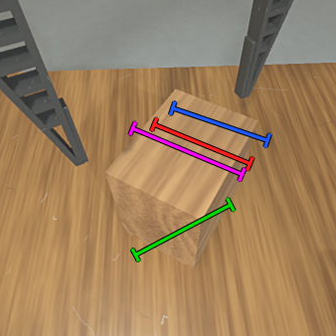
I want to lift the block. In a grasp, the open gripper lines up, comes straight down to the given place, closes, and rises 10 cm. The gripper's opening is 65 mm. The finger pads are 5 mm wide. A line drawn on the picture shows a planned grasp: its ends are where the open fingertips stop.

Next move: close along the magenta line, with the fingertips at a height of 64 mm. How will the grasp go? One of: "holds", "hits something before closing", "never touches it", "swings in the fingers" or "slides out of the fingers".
holds
